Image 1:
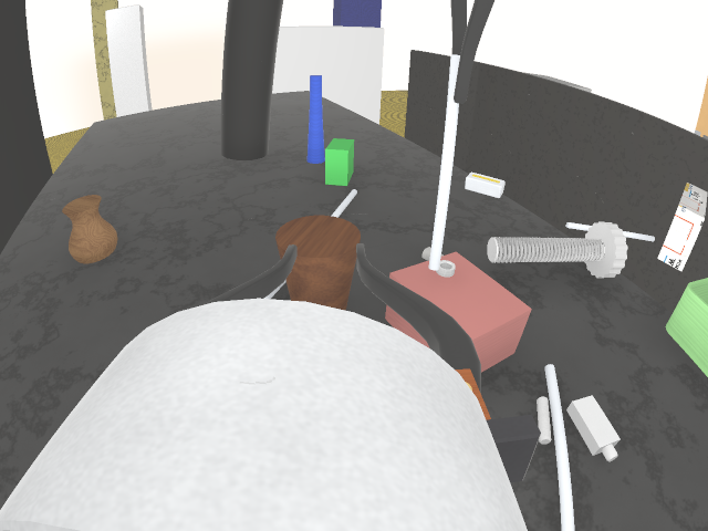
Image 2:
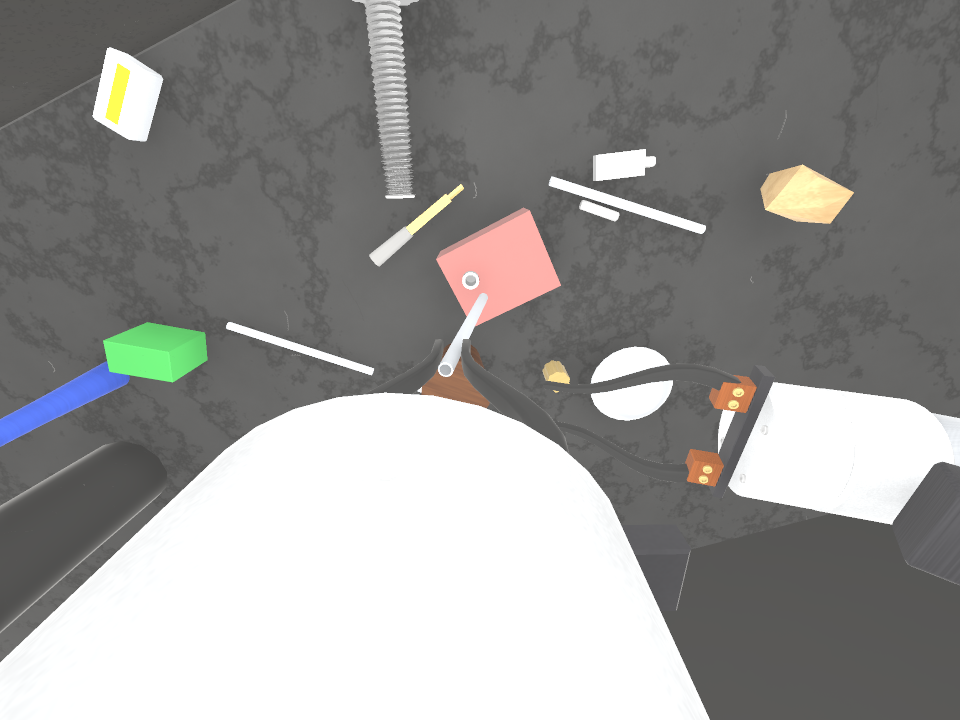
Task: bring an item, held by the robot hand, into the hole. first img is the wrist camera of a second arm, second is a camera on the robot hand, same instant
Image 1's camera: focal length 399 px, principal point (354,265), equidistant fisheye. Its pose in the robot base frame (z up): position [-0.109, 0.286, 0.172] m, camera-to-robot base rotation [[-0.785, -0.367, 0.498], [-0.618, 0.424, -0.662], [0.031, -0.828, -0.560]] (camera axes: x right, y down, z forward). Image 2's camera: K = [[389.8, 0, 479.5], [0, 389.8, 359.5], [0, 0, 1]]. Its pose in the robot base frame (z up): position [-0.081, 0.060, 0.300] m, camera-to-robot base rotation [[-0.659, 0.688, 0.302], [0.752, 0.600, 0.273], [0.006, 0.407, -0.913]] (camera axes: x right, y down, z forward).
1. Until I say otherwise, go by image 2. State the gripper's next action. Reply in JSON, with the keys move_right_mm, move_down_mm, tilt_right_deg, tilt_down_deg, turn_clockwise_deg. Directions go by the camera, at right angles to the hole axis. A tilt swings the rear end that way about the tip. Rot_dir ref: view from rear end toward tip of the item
{"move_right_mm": -8.4, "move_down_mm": -10.3, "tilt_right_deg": 8, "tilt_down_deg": 1, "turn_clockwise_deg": 0}
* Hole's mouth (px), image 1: (446,265)
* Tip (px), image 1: (433,268)
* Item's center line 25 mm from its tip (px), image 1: (439,227)
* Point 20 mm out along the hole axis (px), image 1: (451,236)
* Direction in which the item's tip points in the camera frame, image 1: [-0.04, 0.90, 0.44]
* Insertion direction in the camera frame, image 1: [-0.03, 0.83, 0.56]
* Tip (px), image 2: (483,297)
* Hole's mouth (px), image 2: (470,280)
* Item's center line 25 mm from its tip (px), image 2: (478,307)
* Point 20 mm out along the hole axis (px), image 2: (470,288)
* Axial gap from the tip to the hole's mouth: 3.9 mm
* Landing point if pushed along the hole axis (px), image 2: (483,296)
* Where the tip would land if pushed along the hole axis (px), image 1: (432,273)

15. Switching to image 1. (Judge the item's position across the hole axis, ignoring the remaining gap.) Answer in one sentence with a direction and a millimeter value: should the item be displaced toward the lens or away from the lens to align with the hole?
It should be displaced 11.3 mm away from the lens.
